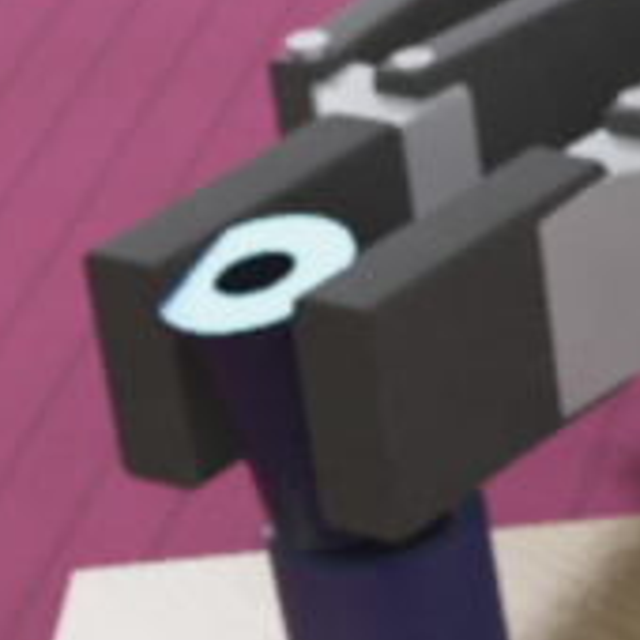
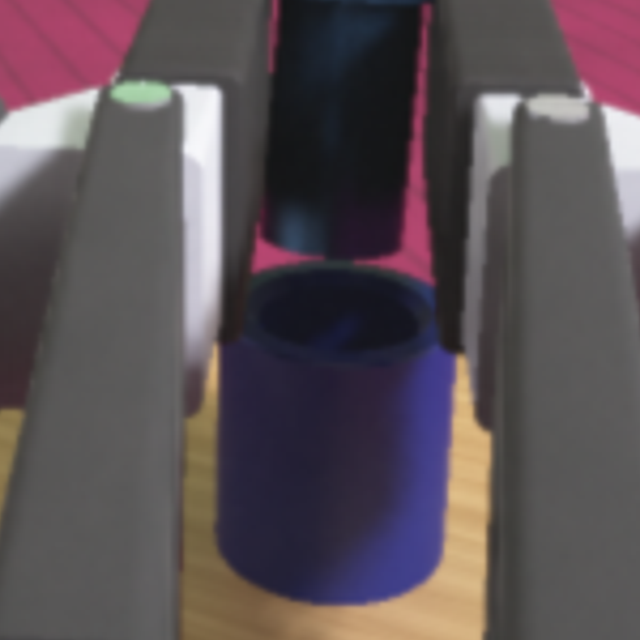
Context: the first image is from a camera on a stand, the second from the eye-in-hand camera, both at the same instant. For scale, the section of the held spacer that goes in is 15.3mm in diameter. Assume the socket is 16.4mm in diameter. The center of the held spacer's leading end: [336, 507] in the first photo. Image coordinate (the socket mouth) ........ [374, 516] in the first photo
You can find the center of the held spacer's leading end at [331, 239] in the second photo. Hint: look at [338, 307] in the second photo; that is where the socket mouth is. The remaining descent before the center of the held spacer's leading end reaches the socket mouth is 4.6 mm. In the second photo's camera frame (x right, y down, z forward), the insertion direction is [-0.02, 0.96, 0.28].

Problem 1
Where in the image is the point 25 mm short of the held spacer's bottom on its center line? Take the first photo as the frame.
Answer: [265, 305]
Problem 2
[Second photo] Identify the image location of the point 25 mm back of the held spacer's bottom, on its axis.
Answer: [350, 6]
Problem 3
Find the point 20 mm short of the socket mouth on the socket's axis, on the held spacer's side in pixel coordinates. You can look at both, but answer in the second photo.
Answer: [346, 124]
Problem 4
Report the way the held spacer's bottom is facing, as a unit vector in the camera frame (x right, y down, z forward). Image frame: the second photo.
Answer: [-0.07, 0.99, 0.16]
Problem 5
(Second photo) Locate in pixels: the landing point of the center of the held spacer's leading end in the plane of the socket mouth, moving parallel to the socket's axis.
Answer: [329, 279]
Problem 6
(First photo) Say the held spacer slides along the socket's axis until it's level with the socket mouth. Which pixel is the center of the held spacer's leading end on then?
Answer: [344, 546]
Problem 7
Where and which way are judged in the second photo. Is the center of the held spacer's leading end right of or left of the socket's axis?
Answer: left
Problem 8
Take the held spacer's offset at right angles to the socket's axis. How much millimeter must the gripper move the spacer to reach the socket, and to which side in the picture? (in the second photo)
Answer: 1.1 mm to the right
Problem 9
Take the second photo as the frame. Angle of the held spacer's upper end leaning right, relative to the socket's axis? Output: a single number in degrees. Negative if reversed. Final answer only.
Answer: 2
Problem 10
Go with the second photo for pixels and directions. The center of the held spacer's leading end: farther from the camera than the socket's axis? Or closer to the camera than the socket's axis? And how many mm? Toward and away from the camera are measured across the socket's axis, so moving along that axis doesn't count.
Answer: farther, 6.7 mm
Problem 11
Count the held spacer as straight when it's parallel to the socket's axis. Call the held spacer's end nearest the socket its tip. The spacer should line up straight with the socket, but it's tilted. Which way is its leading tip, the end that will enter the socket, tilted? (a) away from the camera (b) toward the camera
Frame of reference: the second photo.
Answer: b
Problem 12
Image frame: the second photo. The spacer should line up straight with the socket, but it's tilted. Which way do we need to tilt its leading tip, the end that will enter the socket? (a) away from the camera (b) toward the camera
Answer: a
